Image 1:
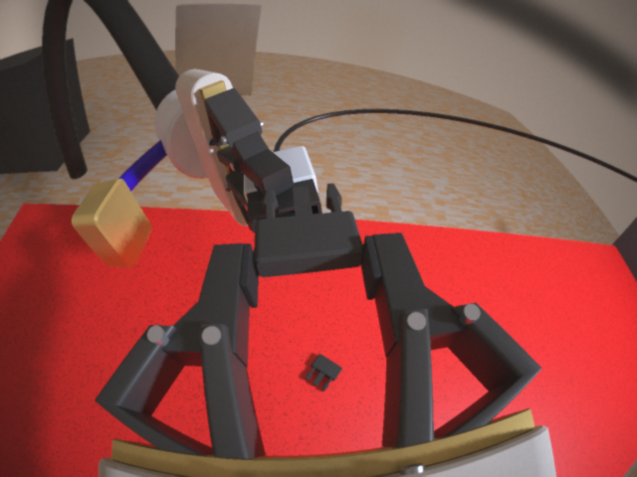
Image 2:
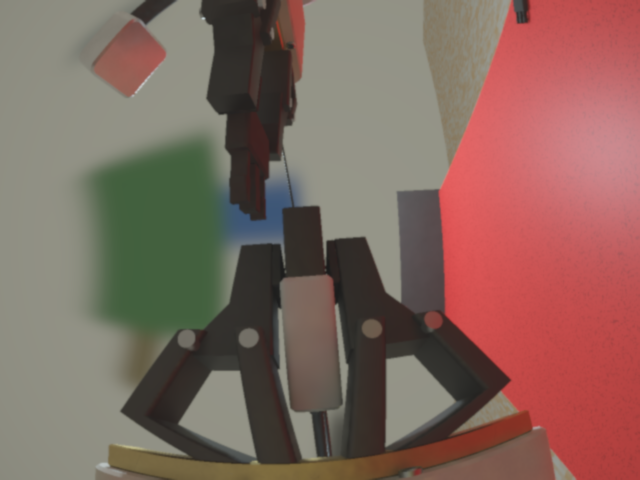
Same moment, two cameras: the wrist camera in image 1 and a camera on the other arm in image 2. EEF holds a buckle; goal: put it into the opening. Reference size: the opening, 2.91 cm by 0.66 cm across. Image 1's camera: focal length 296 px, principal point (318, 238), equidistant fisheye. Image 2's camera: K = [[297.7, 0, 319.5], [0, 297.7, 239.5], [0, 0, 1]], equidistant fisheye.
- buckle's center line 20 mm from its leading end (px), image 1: (305, 228)
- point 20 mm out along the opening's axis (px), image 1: (292, 250)
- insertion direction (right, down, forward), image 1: [-0.20, -0.69, 0.70]
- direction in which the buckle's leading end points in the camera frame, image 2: [0.07, 0.98, -0.17]
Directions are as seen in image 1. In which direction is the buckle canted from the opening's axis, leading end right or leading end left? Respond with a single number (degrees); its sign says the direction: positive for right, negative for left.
4
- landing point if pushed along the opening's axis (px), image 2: (250, 235)
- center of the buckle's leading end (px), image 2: (249, 212)
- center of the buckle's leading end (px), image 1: (300, 192)
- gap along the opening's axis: 8.4 mm
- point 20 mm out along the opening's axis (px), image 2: (298, 167)
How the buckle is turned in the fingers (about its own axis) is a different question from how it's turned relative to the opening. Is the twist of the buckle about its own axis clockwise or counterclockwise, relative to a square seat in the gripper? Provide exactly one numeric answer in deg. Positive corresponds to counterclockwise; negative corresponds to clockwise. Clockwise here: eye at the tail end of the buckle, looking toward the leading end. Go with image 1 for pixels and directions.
0
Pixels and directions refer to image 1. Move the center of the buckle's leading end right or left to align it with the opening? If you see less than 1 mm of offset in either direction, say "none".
left
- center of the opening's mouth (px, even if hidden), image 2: (302, 224)
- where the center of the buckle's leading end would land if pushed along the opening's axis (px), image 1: (297, 180)
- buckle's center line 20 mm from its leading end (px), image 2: (249, 159)
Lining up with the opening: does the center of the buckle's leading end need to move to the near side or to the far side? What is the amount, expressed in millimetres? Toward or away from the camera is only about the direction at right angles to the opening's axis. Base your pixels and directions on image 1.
far side, 17.8 mm
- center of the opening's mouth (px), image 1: (286, 217)
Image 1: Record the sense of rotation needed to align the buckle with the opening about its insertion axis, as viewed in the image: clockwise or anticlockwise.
anticlockwise
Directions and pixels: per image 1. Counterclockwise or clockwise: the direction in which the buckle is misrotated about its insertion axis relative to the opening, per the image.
clockwise
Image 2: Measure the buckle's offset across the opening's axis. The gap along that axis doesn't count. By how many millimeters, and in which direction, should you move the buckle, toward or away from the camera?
9.8 mm toward the camera
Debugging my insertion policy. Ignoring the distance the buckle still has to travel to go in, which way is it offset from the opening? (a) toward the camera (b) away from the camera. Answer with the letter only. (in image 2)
b
